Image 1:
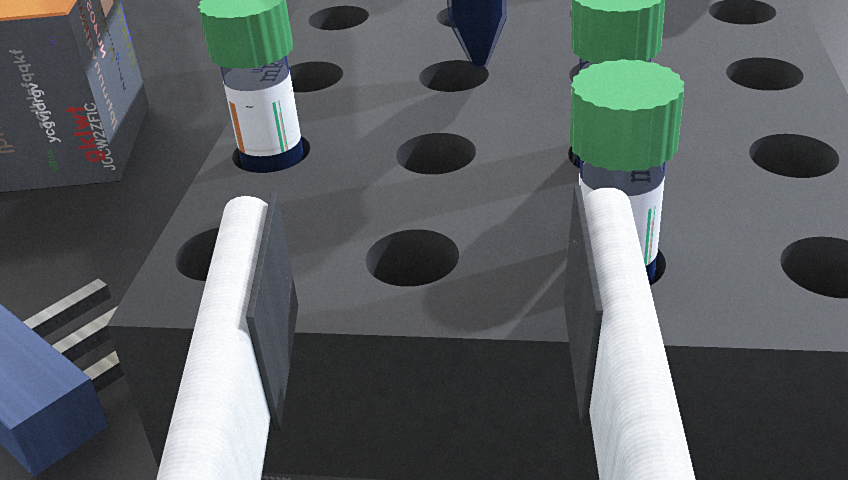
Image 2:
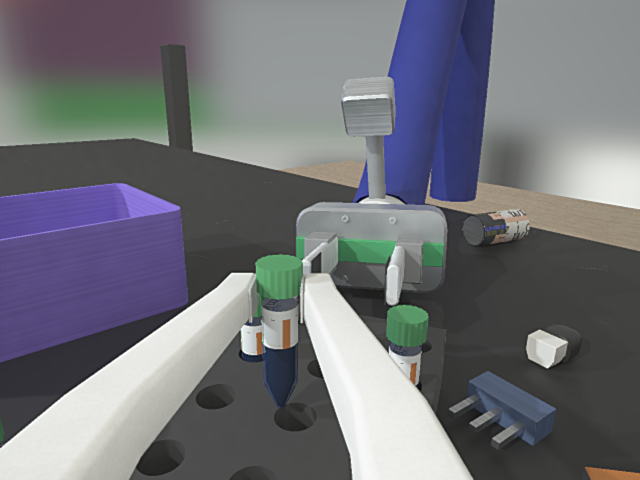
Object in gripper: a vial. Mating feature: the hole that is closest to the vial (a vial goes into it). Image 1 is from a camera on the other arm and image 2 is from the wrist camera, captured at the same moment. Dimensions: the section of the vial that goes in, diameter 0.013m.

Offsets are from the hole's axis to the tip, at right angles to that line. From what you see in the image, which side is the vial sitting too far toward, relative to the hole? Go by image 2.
The left
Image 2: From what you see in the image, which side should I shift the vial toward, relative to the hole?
The right
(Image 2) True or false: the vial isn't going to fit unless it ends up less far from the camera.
True
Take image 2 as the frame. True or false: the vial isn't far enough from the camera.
False
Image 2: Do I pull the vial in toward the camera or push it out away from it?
Pull it in toward the camera, 3 mm.
